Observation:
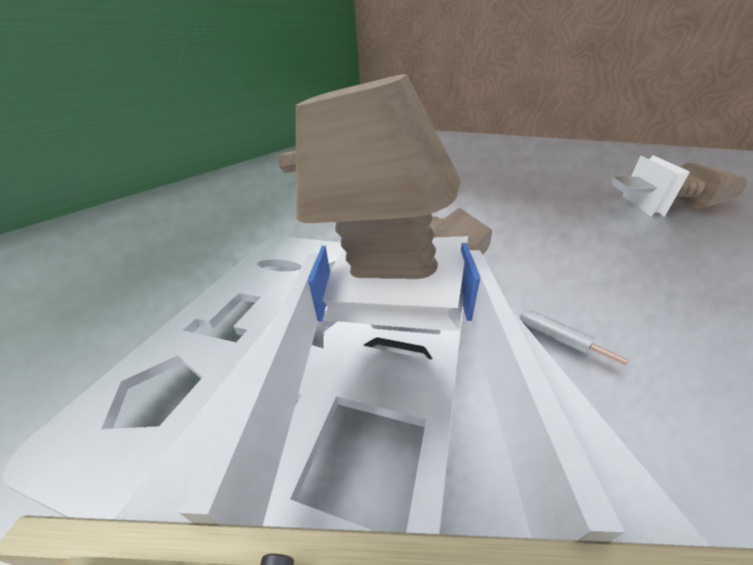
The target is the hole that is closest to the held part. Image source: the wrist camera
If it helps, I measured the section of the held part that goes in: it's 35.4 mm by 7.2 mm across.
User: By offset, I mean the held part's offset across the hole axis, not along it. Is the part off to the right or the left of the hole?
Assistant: It's off to the right.
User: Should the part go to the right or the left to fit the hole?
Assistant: It should go to the left.
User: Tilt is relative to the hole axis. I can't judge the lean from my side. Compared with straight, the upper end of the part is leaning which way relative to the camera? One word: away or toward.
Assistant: toward
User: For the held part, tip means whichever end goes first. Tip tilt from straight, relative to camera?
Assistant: 2° away from the camera.
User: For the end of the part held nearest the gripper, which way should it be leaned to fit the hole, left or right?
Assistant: right
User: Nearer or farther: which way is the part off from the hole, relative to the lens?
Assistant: Farther
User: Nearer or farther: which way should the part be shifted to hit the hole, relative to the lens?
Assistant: Nearer
